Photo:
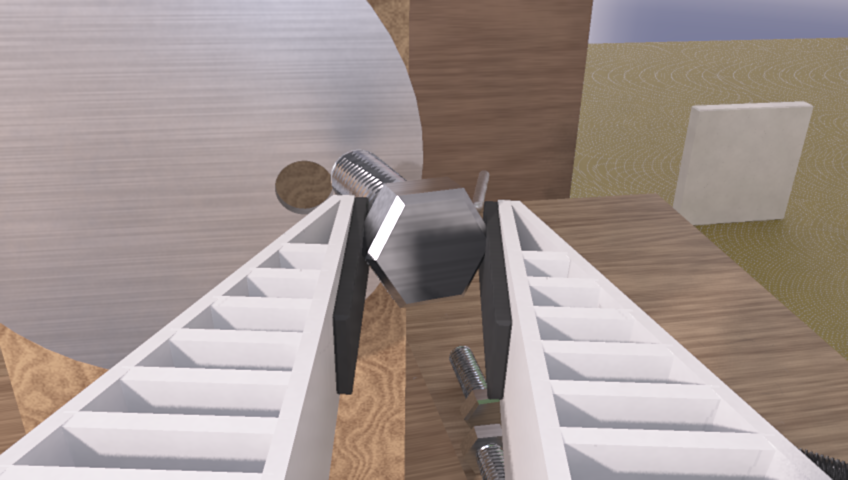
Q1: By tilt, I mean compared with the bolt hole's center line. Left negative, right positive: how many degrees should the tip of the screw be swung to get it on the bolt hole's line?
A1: 11.2°
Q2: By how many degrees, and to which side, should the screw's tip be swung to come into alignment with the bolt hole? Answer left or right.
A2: 11.2 degrees, right
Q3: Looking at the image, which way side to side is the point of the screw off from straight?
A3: Left
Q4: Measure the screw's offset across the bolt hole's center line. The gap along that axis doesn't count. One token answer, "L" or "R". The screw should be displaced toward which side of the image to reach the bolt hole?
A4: L
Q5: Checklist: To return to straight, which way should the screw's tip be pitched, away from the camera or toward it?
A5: The tip should be pitched 6.0° toward the camera.
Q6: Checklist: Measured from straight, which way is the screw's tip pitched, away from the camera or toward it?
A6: The tip is pitched 6.0° away from the camera.
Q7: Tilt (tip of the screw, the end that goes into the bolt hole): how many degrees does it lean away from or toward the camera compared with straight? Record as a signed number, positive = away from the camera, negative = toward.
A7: 6.0°
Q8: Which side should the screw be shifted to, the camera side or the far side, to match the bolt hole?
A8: The far side, 6.3 mm.
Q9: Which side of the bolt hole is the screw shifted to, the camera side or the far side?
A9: The camera side, 6.3 mm.
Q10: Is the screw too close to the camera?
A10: Yes.
